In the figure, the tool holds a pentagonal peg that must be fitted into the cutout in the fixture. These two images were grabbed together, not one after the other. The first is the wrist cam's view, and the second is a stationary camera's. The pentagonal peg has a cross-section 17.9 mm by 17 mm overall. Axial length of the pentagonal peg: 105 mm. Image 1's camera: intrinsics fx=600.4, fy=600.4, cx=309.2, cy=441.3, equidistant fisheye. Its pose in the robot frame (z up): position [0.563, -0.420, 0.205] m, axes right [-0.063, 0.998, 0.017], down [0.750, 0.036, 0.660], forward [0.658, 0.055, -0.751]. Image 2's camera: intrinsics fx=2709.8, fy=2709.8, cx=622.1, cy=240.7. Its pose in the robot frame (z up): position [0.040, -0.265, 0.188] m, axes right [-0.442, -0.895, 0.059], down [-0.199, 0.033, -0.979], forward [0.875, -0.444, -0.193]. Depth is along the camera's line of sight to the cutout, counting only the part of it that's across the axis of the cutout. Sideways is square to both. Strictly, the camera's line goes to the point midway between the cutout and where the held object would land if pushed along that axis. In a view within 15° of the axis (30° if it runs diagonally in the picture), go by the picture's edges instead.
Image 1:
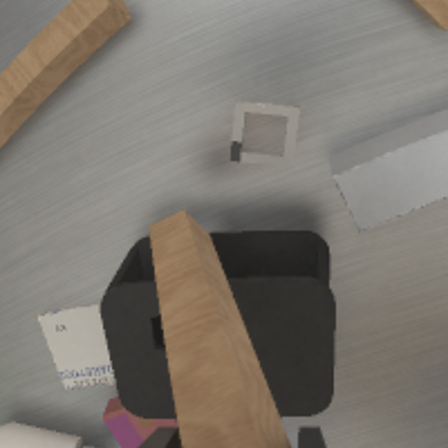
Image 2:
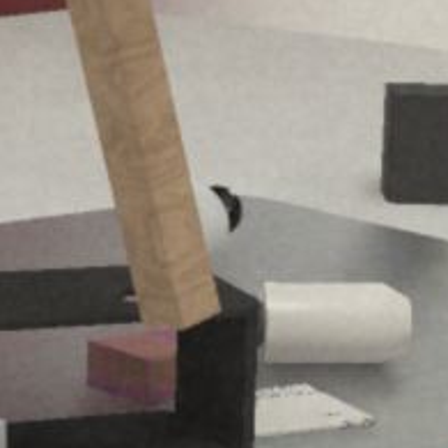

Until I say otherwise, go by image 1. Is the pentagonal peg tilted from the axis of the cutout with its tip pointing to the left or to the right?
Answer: left
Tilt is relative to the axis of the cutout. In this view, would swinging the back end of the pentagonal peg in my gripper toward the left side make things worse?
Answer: No
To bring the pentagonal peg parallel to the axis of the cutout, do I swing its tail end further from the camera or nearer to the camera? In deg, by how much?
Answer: further, 6 degrees
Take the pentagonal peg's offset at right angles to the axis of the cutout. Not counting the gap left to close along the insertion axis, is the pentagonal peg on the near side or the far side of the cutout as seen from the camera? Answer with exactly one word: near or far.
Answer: near
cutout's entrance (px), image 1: (175, 333)
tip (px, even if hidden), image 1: (177, 238)
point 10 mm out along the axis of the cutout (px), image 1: (170, 349)
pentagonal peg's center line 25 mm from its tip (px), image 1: (185, 273)
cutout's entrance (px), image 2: (151, 295)
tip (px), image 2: (182, 317)
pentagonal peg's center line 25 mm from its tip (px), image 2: (158, 216)
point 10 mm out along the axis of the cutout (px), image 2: (152, 255)
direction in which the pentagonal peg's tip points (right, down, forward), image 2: [0.16, 0.93, 0.32]
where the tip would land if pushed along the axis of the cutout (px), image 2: (182, 327)
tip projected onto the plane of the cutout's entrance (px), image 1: (178, 235)
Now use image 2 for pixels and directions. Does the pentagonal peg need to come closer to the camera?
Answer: No.
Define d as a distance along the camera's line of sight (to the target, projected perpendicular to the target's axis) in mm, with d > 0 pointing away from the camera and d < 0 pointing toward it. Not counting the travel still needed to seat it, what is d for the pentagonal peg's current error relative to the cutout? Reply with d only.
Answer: -32.8
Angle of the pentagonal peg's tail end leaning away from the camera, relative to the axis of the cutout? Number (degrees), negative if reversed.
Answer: -5
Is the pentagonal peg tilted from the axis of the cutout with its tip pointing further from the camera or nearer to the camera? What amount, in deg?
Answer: further, 5 degrees
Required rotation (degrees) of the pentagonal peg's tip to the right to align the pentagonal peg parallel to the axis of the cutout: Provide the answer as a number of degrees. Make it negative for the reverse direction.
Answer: -14
